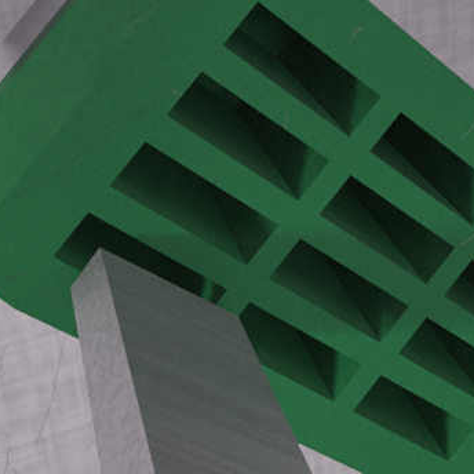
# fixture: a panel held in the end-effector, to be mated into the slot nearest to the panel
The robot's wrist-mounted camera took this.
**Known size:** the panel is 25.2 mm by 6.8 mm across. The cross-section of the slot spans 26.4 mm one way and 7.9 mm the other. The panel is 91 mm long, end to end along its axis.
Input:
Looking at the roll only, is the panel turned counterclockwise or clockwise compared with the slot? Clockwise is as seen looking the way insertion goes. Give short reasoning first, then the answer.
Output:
Across its tip, its midline runs from (143, 321) to (171, 282)
Matched to the slot, that would run from (143, 320) to (172, 282)
So it's rolled about 2° counterclockwise
Answer: Counterclockwise
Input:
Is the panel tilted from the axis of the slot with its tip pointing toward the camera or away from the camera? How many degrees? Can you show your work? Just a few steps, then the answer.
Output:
Tip at (157, 301)
30 mm back along its center line: (209, 459)
If it were straight, that would be at (206, 468)
The difference has a component of 7.1 px toward the camera
At about 6.92 px/mm, that's 7.1 / 6.92 = 1.0 mm
Its rear end leans asin(1.0 / 30) = 2° that way, so its tip points away from the camera
Answer: Away, 2°
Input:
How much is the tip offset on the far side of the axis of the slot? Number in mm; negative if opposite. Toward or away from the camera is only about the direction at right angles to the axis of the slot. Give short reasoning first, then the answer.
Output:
Tip at (157, 301), slot at (144, 273)
Gap along the axis ≈ 3.2 mm
Pushed straight in, it lands at (153, 288)
Its miss has a component of 17.2 px away from the camera
Scale that way ≈ 5.72 px/mm
Offset = 17.2 / 5.72 = 3.0 mm
Answer: 3.0
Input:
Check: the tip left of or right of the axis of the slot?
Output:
Right
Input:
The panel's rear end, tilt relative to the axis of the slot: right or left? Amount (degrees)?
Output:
Right, 1°
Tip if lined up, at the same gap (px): (147, 287)
